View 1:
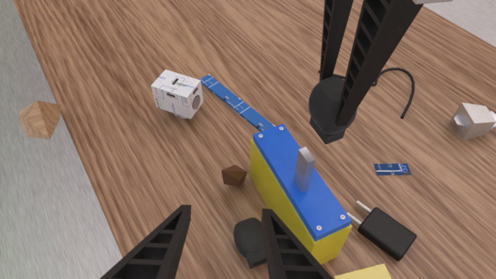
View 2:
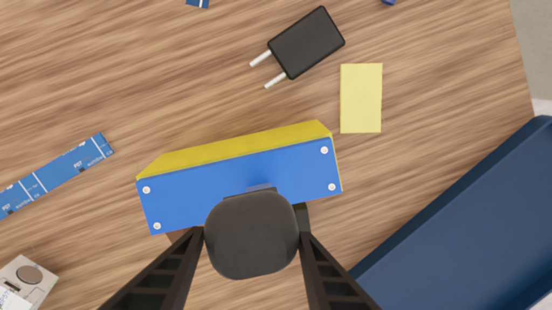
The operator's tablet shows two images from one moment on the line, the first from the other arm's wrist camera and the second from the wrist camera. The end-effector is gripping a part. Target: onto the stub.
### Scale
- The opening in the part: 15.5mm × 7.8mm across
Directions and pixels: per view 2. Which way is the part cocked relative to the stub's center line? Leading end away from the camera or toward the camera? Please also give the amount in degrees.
0 degrees
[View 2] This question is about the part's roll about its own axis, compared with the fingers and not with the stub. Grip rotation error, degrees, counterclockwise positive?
+16°
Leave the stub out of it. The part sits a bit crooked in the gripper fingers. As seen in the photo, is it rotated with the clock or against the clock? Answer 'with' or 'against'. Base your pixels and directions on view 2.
against
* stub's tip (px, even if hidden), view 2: x=259, y=216
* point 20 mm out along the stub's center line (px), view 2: x=258, y=232
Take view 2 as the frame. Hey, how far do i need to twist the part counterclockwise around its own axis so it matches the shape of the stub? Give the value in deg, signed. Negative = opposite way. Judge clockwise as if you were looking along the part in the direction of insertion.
+1
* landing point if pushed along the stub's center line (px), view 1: x=320, y=149
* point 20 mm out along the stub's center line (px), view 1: x=310, y=138
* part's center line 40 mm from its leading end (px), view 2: x=250, y=249
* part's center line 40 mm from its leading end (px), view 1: x=336, y=90
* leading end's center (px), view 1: x=325, y=130
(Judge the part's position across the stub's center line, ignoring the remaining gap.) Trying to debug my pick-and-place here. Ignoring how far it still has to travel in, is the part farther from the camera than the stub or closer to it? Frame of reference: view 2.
Closer
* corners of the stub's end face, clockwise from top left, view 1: x=298, y=149, x=305, y=146, x=315, y=159, x=308, y=162
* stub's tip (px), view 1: x=306, y=154
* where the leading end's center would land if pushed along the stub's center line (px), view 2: x=254, y=192
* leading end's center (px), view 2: x=253, y=208
